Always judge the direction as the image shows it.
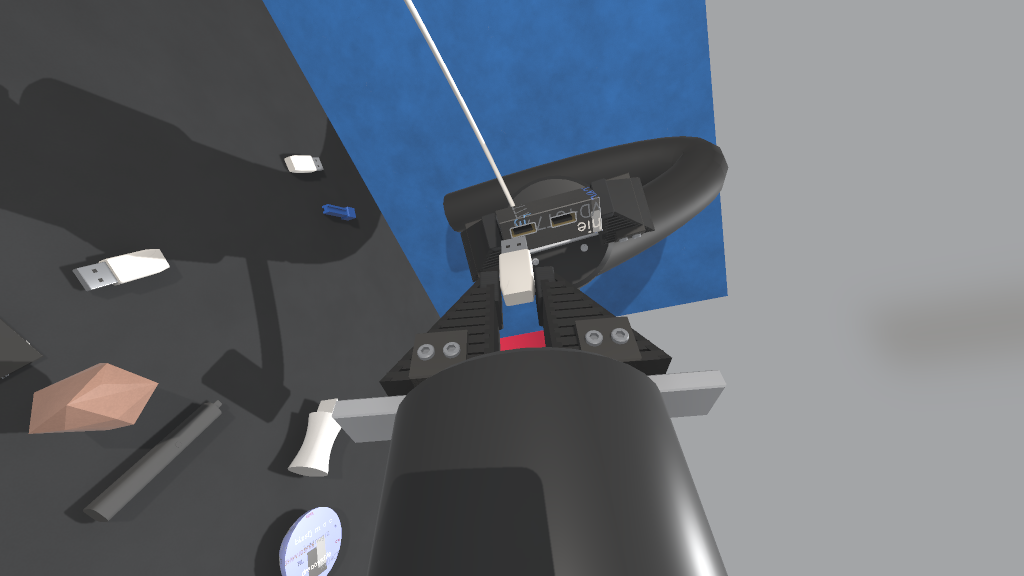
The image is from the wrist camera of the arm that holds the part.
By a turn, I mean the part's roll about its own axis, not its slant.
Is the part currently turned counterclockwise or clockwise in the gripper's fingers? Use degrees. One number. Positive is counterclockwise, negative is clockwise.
8
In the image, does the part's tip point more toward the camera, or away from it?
Away
